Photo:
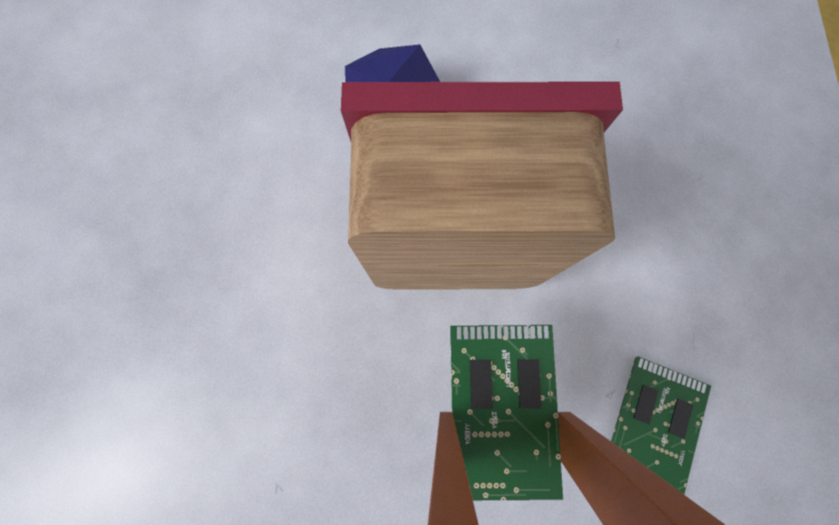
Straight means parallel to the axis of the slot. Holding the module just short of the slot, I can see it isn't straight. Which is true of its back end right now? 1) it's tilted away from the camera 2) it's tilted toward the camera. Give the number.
1

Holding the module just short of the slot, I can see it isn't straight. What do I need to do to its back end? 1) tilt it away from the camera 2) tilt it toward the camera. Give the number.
2

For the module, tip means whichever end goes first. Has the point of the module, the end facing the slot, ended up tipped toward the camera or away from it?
Toward the camera

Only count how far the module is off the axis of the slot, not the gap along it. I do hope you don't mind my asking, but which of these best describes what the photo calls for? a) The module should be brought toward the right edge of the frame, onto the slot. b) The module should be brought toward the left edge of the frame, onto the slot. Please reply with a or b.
b

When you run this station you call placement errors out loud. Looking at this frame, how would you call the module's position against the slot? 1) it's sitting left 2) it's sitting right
2

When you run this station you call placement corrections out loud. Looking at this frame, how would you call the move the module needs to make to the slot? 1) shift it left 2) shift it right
1
